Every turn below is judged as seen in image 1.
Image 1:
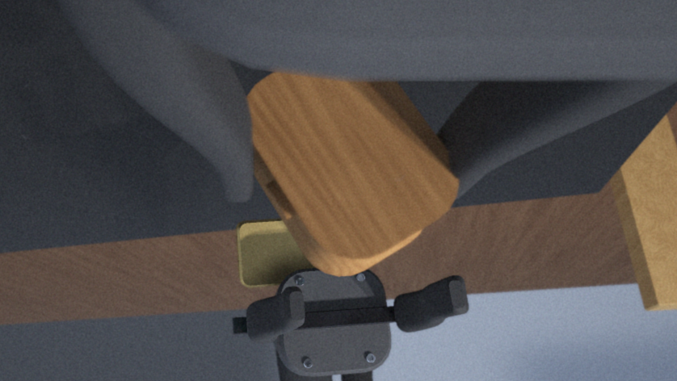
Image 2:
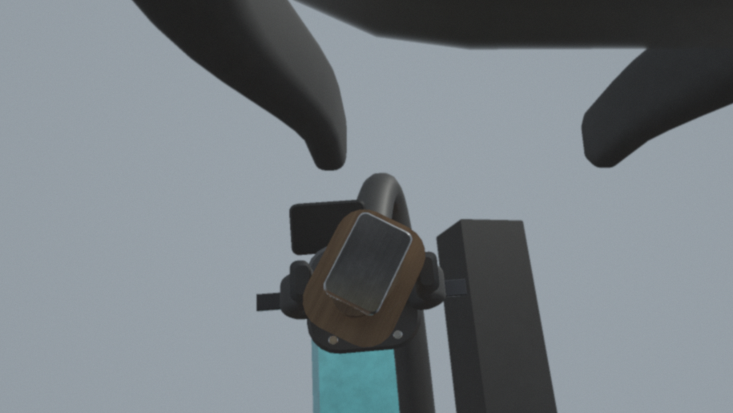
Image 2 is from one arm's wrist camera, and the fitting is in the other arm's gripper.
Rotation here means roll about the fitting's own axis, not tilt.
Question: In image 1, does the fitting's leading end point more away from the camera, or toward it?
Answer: Away

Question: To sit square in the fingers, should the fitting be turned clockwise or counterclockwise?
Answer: Clockwise
